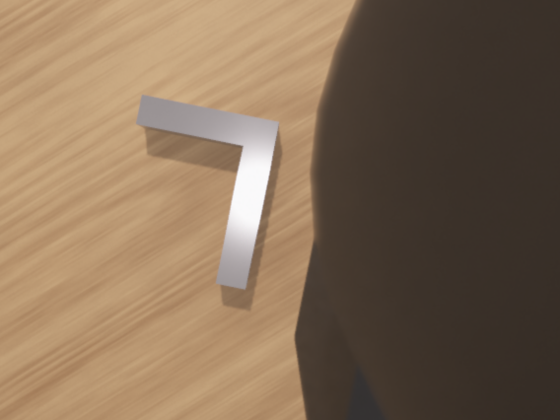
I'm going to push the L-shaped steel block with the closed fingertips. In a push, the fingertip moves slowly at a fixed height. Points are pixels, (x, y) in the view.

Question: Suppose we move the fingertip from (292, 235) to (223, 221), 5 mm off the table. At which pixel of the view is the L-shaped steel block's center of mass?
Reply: (227, 171)

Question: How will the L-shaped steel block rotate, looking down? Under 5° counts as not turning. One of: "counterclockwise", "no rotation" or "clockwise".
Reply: clockwise
